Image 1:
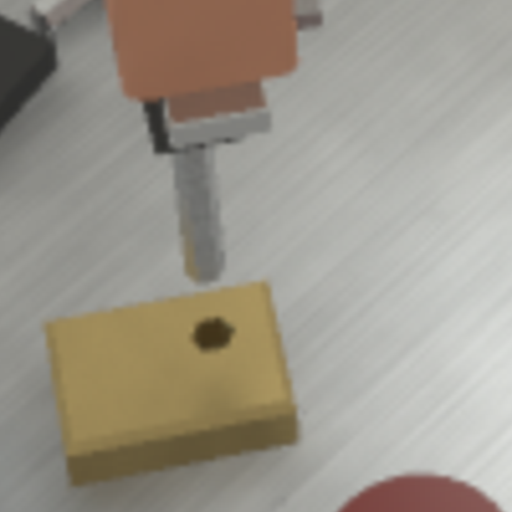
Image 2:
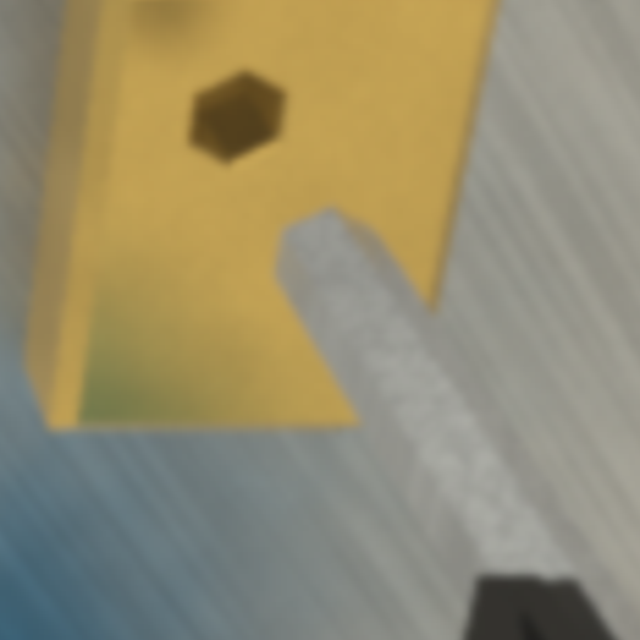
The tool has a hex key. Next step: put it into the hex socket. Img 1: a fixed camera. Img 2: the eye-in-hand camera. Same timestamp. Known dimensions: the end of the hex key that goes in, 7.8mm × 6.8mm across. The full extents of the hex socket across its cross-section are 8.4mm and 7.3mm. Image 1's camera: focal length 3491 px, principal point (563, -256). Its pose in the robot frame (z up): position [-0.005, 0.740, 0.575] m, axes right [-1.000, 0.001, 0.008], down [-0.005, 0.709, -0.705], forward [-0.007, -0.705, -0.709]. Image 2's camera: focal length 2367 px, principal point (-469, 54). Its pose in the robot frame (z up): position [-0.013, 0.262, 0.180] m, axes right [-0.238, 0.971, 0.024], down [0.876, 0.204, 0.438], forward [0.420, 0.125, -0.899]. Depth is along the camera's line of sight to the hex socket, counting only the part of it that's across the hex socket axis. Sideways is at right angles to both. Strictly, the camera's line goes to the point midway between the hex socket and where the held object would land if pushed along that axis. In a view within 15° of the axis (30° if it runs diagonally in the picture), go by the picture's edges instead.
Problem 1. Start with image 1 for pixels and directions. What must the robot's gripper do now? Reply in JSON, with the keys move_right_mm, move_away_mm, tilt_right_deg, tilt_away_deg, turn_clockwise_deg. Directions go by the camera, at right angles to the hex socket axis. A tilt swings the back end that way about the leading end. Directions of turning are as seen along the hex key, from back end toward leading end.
{"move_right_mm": 0.0, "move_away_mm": 0.0, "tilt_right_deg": 0, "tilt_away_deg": 0, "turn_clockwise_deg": 0}
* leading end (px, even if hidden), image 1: (205, 270)
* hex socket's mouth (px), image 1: (212, 333)
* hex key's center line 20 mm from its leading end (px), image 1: (198, 206)
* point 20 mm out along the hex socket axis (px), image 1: (205, 272)
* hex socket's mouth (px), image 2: (238, 119)
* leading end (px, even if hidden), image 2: (321, 249)
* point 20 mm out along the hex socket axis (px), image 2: (319, 244)
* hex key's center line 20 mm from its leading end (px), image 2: (421, 405)
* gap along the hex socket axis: 20.6 mm
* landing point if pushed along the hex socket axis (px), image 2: (238, 119)
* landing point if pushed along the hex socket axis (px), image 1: (212, 333)
